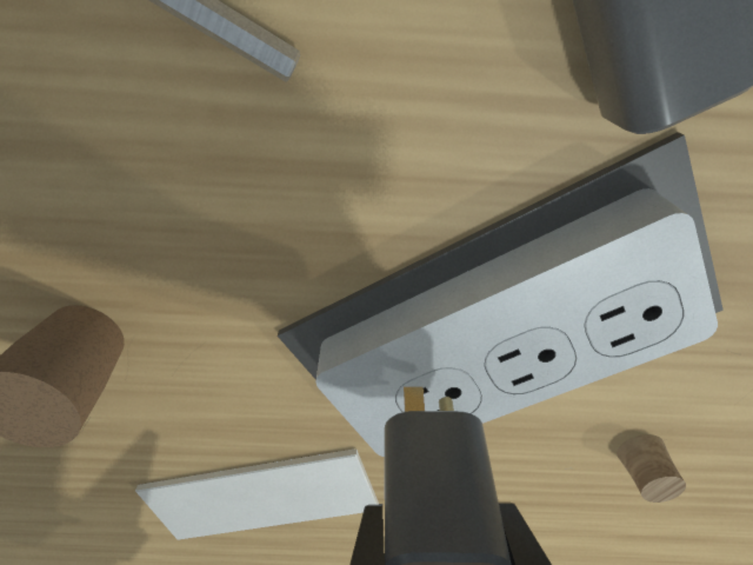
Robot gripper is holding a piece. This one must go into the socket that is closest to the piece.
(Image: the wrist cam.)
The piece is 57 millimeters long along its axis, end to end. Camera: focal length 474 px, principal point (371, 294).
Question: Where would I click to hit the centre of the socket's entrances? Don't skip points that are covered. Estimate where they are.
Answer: (438, 399)

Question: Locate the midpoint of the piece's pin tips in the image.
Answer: (427, 400)

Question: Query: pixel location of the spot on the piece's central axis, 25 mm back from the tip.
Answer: (434, 467)

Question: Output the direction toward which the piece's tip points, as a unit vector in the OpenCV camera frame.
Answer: [0.02, -0.61, 0.79]

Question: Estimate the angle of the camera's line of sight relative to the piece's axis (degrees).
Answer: 50 deg

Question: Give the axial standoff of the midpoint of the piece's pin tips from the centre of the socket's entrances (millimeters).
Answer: 9.8 mm

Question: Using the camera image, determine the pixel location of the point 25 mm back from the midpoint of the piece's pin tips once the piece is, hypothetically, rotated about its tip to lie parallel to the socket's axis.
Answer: (436, 463)

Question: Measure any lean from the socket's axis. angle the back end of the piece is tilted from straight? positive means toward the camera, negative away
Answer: -4°

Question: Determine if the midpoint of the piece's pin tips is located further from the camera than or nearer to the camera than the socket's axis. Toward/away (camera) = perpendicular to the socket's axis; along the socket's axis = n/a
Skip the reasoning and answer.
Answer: Nearer

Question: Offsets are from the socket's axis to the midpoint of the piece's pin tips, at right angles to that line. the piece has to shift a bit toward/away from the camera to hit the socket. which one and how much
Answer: away, 10.2 mm

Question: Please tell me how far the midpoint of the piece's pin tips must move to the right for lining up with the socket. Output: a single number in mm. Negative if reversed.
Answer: 3.7

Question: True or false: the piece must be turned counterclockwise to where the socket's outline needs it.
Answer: True

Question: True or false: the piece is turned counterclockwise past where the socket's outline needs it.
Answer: False
